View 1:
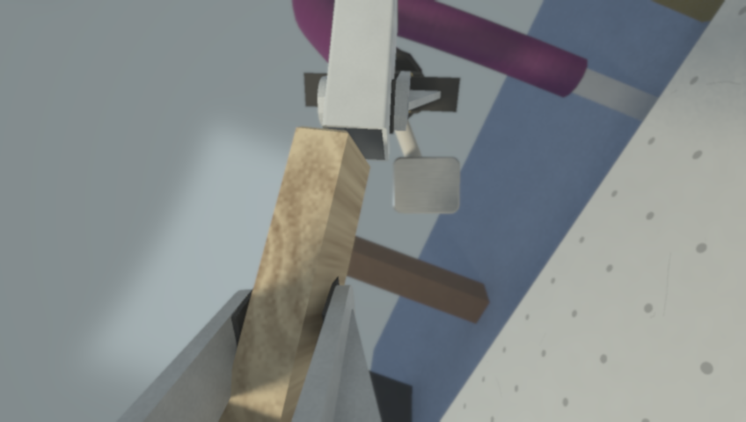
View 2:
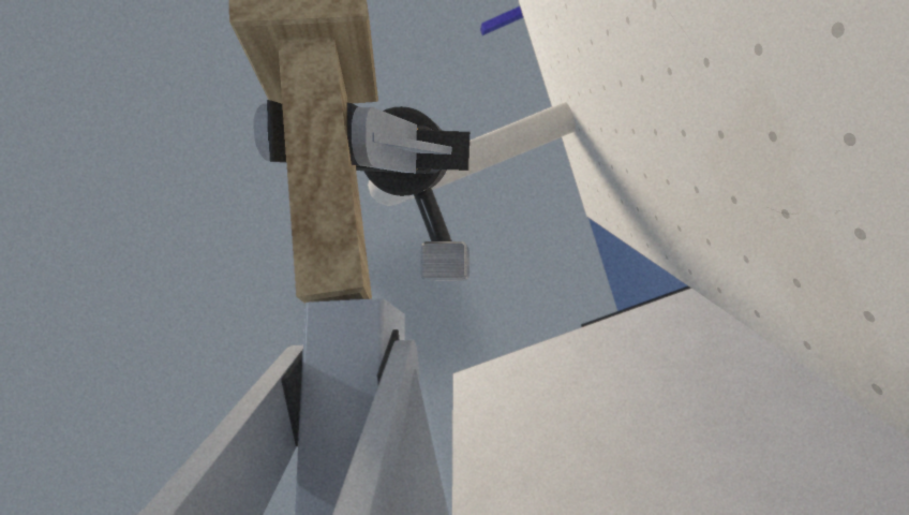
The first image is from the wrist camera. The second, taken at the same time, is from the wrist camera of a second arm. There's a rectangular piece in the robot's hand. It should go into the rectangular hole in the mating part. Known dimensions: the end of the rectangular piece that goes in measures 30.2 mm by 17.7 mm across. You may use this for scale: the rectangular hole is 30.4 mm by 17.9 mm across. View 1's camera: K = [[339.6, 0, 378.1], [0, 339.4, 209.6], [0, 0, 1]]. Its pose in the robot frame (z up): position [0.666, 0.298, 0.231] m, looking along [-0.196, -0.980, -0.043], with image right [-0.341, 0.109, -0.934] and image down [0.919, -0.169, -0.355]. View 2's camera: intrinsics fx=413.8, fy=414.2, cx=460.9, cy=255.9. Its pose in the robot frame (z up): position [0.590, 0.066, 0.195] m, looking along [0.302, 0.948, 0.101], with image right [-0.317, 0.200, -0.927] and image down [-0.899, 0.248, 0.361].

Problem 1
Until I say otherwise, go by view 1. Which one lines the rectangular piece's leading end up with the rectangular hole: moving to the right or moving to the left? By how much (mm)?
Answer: 7.6 mm right

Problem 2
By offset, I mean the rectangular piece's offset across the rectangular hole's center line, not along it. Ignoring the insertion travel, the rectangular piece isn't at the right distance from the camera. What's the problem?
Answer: It's too close to the camera.

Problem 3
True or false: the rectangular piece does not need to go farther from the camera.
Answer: False

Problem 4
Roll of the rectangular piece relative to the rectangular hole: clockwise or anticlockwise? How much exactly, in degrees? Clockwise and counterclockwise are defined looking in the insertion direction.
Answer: 9° anticlockwise

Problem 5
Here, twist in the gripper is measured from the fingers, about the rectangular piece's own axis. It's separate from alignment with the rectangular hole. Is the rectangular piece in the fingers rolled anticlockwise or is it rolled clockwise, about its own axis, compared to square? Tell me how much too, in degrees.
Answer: 9° anticlockwise
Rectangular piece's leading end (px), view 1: x=337, y=146
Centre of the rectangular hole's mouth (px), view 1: x=359, y=145
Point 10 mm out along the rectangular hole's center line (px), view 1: x=357, y=171
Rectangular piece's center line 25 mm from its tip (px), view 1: x=321, y=213
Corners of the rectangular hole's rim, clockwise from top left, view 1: x=326, y=126, x=382, y=129, x=385, y=160, x=341, y=158
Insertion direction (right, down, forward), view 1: [0.07, -0.98, 0.18]
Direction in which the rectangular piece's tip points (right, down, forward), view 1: [0.20, -0.96, 0.18]
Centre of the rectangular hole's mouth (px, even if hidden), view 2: x=360, y=309
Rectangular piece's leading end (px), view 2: x=339, y=306
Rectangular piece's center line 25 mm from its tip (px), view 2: x=332, y=230
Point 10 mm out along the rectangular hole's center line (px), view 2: x=361, y=276
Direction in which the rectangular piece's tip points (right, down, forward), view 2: [0.18, 0.94, -0.28]
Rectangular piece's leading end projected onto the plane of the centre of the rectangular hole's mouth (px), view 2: x=339, y=311
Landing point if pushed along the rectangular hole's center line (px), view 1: x=338, y=141
